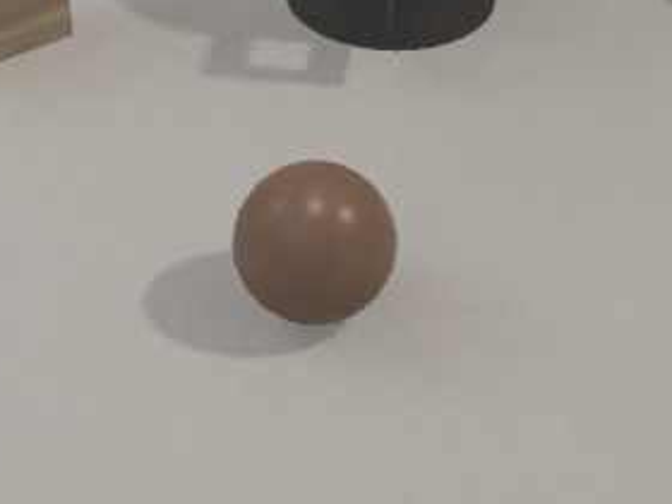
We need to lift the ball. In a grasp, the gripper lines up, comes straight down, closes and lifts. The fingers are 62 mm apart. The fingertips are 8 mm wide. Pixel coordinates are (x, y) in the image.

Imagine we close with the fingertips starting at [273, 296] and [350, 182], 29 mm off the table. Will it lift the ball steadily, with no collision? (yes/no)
yes
